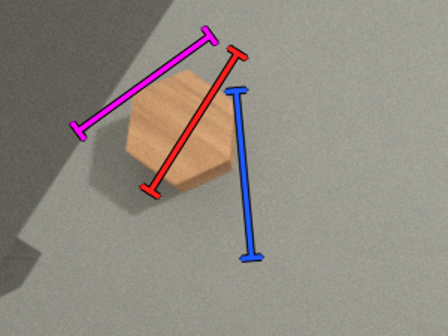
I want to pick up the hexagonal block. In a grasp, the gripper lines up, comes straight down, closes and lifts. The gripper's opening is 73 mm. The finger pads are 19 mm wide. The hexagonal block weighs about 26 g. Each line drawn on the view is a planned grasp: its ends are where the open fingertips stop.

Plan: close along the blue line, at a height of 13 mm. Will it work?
No
